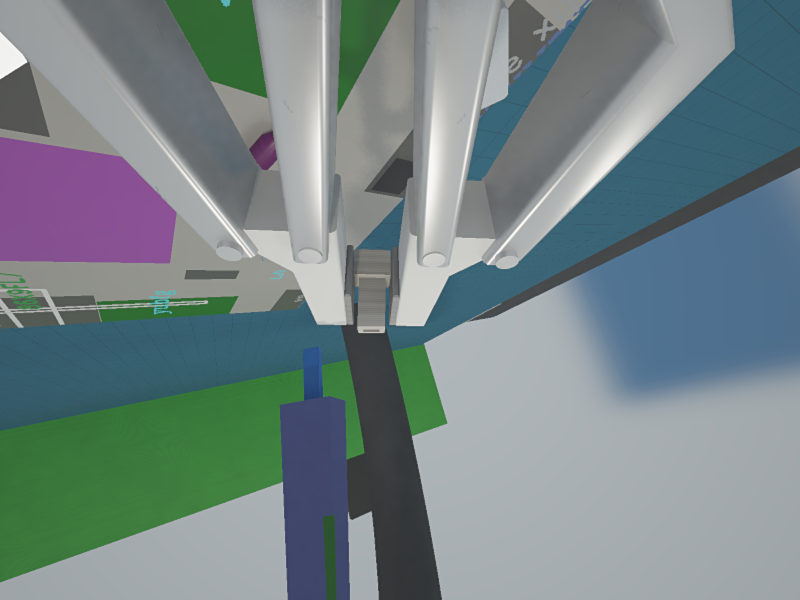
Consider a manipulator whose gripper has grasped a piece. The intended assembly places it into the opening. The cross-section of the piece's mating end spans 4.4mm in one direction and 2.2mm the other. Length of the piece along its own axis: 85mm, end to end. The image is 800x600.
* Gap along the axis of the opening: 5 mm

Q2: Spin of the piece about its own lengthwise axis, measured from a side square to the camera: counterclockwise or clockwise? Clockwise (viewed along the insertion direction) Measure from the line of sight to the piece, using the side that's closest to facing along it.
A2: Counterclockwise
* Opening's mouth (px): [371, 330]
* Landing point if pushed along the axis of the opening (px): [313, 329]
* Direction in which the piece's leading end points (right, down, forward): [-0.13, -0.91, 0.39]

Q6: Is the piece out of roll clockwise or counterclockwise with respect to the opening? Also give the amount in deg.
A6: Unclear from this view: somewhere between 2° clockwise and 26° counterclockwise. A closer look or another angle would help.

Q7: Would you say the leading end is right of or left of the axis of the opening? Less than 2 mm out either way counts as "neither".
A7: Left

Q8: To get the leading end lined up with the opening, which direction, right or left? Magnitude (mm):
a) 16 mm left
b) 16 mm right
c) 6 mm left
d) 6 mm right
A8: b
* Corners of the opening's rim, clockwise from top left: [362, 329], [379, 329], [379, 332], [362, 331]

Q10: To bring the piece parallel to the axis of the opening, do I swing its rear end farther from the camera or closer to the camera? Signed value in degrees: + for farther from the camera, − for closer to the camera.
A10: 3

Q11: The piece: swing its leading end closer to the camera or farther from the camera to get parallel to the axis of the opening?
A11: Closer

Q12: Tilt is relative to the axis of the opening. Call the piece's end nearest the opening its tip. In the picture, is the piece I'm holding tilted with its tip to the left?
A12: Yes

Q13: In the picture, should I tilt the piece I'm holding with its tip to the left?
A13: No
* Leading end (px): [312, 348]
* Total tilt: 7°
